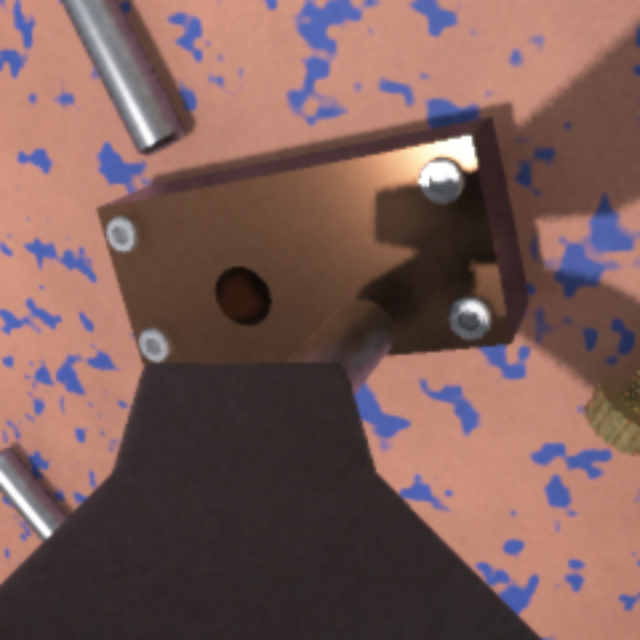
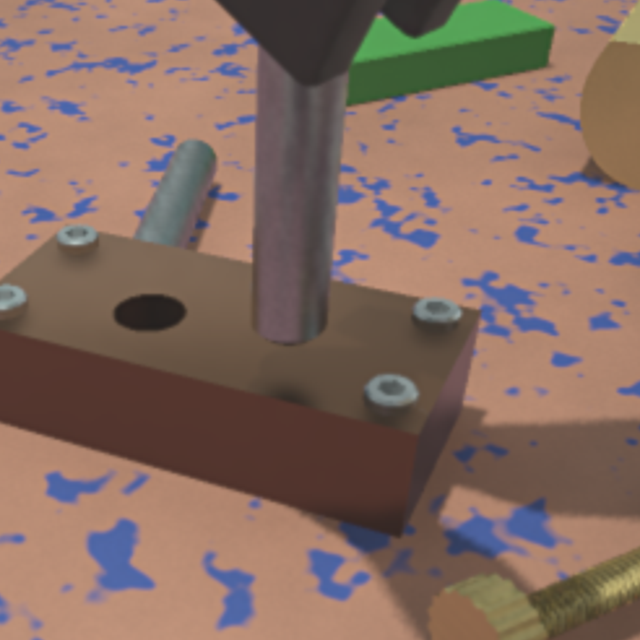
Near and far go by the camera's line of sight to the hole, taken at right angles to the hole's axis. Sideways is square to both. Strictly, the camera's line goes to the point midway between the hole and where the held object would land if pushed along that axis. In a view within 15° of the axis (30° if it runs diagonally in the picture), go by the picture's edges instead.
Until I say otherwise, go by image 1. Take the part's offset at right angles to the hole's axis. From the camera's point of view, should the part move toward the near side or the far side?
Toward the far side.
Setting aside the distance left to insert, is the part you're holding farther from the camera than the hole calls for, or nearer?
Nearer
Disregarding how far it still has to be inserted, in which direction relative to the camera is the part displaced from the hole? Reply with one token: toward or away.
toward
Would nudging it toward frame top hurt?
No
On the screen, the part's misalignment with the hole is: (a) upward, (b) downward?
(b) downward
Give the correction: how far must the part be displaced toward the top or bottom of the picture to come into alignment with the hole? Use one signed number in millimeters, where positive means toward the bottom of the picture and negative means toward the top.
-17 mm
